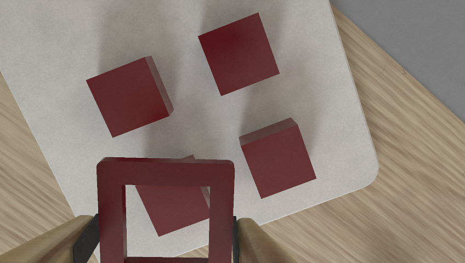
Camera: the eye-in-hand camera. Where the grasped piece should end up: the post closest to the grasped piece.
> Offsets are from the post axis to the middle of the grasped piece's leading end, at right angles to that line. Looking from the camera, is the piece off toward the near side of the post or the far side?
Near side
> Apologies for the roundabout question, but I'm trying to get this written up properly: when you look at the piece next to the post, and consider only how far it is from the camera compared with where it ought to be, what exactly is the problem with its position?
It's too close to the camera
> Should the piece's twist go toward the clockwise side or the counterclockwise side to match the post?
counterclockwise
